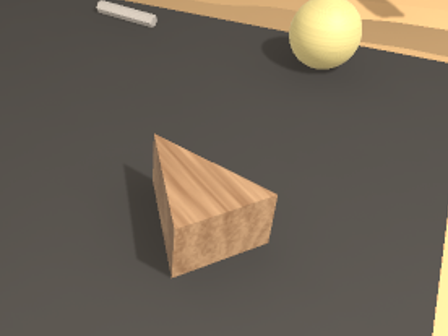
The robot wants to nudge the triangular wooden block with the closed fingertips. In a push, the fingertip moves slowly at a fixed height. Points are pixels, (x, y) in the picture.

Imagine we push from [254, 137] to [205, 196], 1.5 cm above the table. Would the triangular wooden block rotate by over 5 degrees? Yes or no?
No
